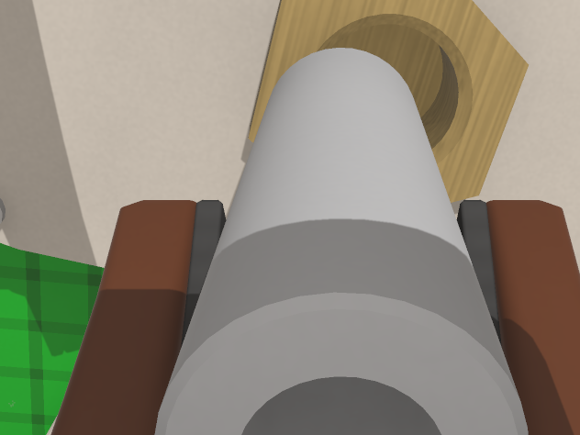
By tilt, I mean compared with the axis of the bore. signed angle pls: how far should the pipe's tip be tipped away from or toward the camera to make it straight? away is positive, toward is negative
-5°

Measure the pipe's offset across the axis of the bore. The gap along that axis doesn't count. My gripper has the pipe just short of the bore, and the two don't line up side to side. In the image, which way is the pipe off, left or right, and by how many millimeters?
Left, 6.6 mm

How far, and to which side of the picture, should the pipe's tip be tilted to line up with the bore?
2° to the left
